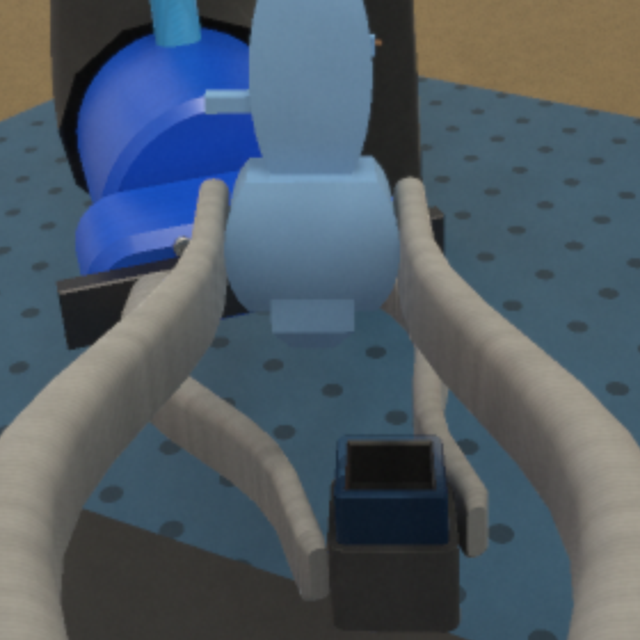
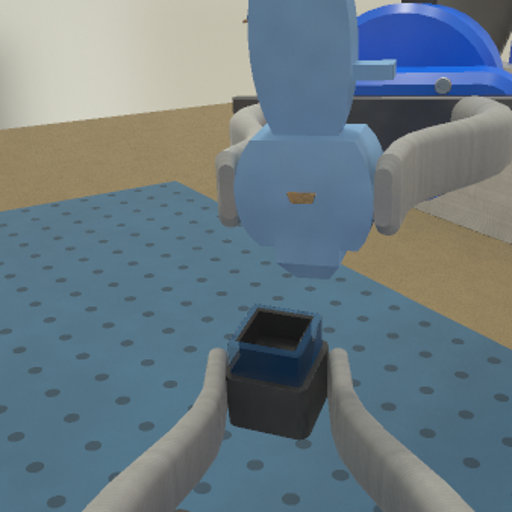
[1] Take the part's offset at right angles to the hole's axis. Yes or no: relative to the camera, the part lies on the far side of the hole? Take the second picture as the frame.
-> No
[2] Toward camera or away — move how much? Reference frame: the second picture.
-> 9 mm away from the camera.
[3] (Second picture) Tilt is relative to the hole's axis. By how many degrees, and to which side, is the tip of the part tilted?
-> 1.6° to the right
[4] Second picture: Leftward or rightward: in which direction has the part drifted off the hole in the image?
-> Rightward
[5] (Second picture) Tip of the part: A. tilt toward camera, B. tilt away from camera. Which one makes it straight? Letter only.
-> B
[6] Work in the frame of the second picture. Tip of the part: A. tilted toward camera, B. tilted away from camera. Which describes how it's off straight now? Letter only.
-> A
